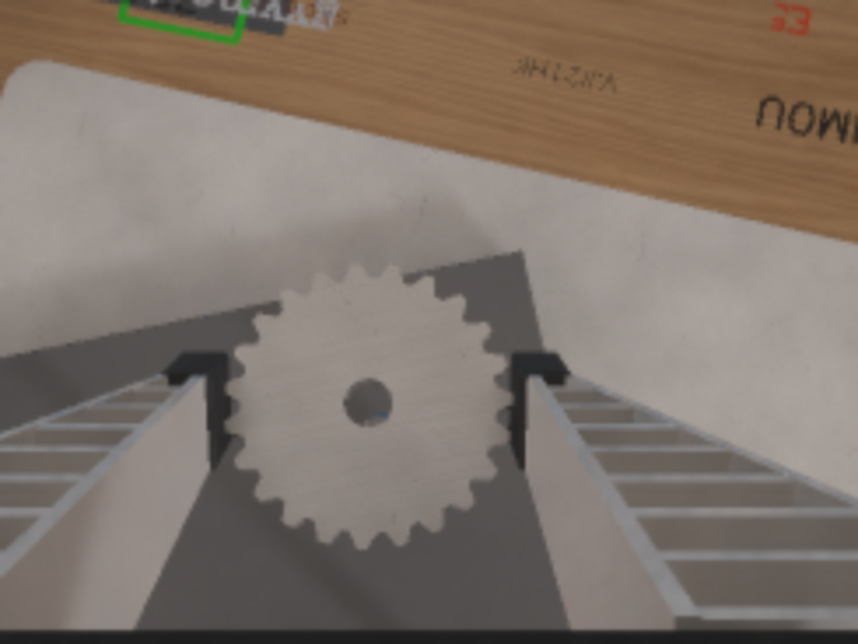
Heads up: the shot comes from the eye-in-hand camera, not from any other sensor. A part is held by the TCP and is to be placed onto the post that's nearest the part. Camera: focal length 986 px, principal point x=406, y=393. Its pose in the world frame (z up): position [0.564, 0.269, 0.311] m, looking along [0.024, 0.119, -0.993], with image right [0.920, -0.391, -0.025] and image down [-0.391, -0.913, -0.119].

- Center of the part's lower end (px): x=369, y=408
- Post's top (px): x=380, y=432
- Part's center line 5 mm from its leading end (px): x=368, y=404
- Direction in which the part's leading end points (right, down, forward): [0.00, 0.16, 0.99]

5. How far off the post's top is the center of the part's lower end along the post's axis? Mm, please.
Unclear from nearly end-on: probably 31 to 55 mm. A look from the side would help.
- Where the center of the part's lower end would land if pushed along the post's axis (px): x=380, y=426

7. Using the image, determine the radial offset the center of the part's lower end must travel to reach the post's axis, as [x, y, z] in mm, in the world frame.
[-0.5, -1.2, 0.0]

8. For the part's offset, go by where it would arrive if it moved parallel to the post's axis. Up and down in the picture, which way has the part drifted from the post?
Up

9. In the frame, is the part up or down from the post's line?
It's up from the line in the frame.

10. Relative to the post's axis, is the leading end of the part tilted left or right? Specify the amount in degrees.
Left, 1 degree

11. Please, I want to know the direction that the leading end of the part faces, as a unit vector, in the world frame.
[-0.04, -0.03, -1.00]

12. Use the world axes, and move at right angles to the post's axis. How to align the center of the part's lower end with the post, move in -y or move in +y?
-y

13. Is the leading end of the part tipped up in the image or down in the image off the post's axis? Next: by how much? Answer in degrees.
Down, 2 degrees
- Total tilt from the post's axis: 3 degrees
